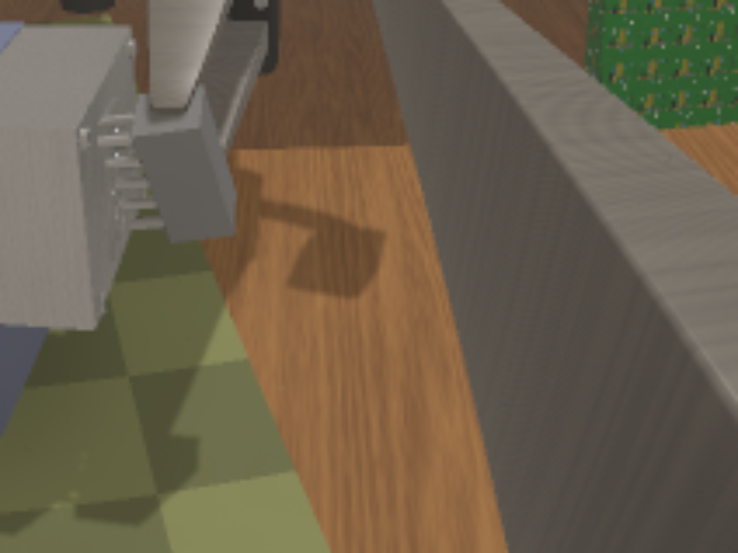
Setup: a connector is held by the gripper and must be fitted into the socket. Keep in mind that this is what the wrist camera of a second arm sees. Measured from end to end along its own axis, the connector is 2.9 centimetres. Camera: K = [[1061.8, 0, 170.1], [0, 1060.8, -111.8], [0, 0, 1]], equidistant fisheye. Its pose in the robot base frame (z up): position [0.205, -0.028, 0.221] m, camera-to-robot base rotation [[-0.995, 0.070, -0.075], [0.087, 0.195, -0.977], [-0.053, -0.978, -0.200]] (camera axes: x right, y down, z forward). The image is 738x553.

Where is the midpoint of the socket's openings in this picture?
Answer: [116, 179]

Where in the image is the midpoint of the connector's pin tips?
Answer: [117, 175]

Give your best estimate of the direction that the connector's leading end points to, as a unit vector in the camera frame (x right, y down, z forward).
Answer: [-0.97, 0.18, 0.19]

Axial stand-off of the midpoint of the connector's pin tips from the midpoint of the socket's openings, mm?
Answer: 3.1 mm

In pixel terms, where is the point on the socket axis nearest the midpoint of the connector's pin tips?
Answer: [127, 179]

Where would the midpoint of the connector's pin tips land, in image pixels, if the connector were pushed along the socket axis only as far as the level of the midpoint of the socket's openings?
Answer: [106, 175]

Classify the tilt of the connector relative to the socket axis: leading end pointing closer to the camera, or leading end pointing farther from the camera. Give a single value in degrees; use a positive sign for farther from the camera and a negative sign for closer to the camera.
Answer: +5

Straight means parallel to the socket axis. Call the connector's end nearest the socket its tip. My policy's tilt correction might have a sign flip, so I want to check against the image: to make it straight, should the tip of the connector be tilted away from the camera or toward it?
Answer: The tip should be tilted toward the camera.

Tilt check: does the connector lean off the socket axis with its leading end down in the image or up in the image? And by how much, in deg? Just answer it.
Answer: down, 8°

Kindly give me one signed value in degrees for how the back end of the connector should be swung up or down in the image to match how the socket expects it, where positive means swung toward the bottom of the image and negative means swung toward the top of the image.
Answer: +8°

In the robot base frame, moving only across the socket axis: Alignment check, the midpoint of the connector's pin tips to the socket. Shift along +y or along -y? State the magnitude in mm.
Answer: -y, 11.8 mm

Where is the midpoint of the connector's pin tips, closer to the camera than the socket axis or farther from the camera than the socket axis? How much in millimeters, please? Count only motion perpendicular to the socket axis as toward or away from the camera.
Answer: Hard to tell from this view: probably between 28.0 mm closer and 7.0 mm closer. I'd look again from closer, or from another side.

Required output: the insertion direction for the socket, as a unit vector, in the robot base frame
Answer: [0.97, -0.23, 0.00]

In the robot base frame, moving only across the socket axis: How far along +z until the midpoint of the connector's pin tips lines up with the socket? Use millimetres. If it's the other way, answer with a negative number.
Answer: -7.7

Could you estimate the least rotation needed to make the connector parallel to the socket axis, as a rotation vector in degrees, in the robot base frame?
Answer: [-2, -9, 0]

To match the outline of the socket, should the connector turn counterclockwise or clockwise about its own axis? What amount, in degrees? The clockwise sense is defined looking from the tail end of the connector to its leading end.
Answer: clockwise, 17°

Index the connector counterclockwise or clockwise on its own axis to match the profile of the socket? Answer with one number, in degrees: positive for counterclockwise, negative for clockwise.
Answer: -17
